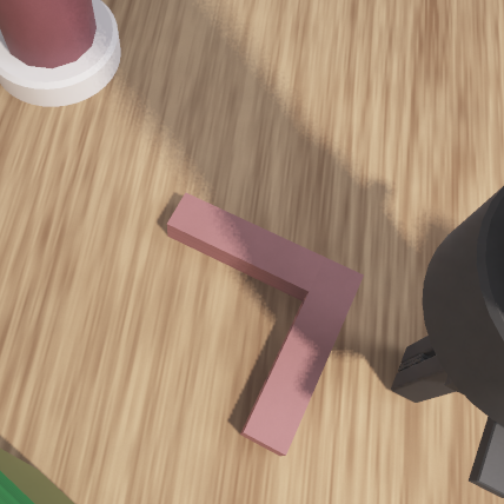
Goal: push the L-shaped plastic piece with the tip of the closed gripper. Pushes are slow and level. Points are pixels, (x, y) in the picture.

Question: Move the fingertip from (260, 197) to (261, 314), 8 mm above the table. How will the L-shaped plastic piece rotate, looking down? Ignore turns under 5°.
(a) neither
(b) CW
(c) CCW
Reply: c
